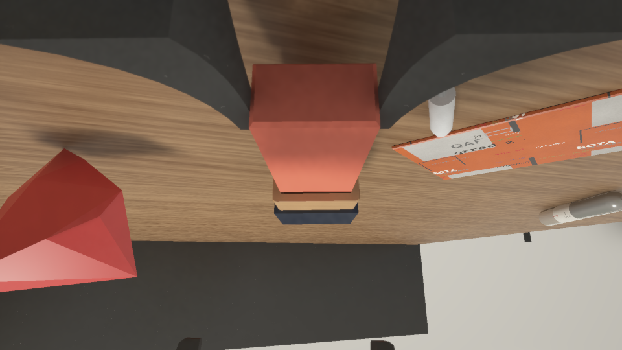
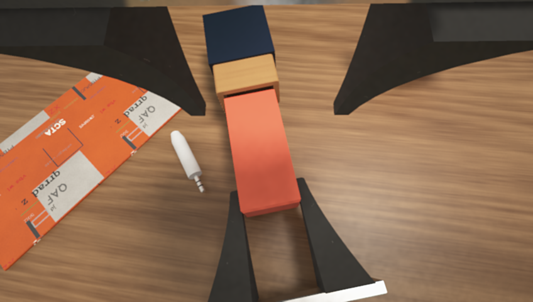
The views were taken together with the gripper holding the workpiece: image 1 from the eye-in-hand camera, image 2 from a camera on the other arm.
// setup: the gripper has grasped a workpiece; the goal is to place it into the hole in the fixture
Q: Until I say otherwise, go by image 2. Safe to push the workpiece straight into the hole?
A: Yes. It's lined up and straight, so guide it straight in.
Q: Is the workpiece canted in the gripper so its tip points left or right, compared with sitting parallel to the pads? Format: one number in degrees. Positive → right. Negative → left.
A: 0
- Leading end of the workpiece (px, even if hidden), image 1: [315, 173]
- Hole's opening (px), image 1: [315, 174]
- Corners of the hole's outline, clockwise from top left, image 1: [281, 156], [349, 155], [351, 193], [280, 193]
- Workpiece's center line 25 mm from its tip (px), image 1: [315, 156]
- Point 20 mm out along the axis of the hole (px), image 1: [315, 161]
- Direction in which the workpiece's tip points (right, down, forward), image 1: [0.02, 0.27, 0.96]
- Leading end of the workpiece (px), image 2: [250, 100]
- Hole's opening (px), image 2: [250, 98]
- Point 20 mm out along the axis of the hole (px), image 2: [255, 123]
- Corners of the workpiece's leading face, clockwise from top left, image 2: [226, 98], [272, 89], [273, 102], [230, 111]
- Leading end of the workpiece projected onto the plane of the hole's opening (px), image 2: [250, 98]
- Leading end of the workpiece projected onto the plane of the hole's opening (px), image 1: [315, 174]
